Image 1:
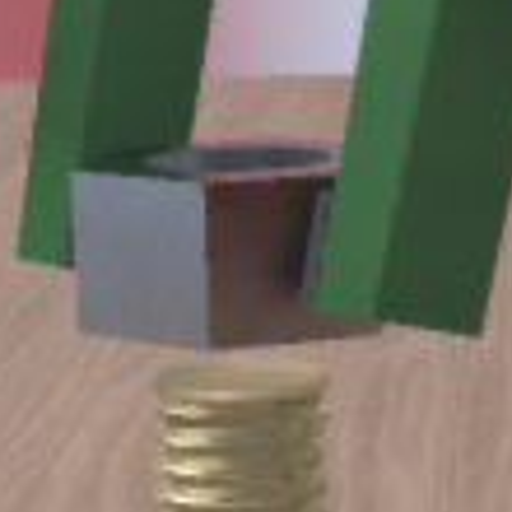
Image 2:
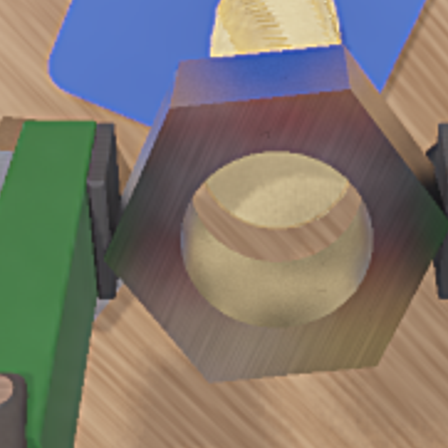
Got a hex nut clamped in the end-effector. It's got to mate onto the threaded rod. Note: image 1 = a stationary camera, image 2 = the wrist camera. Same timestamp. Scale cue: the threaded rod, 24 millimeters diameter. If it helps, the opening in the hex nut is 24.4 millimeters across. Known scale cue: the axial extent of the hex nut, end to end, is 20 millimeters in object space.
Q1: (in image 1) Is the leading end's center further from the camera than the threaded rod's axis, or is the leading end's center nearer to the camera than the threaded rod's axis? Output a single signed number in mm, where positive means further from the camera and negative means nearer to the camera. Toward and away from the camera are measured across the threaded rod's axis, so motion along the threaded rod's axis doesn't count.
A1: 0.7

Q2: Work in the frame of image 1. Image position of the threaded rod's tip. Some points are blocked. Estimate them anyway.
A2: (240, 374)

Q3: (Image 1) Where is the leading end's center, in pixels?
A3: (244, 317)

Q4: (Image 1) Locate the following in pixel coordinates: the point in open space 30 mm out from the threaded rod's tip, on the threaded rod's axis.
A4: (233, 141)

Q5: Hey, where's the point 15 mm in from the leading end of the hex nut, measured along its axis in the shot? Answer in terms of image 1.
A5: (241, 201)

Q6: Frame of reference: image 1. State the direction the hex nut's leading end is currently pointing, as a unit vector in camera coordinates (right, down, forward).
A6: [0.03, 0.96, 0.26]

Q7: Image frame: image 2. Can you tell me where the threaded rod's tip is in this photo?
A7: (276, 157)

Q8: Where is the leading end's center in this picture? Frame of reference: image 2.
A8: (276, 183)

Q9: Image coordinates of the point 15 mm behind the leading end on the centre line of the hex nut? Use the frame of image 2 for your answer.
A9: (276, 225)

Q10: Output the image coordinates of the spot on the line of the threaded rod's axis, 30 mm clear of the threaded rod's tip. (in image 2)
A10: (276, 241)

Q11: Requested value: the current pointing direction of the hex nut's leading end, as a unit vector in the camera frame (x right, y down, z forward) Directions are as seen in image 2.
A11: [-0.01, -0.36, 0.93]

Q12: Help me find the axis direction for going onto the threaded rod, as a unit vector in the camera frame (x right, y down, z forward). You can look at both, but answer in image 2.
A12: [-0.01, -0.36, 0.93]

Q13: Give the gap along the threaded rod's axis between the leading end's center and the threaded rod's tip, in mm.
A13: 7.3

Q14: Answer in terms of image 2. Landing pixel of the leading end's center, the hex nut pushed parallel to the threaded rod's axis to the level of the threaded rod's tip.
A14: (276, 164)

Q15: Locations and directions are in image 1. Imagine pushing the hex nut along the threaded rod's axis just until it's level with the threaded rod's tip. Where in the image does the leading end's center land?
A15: (246, 372)
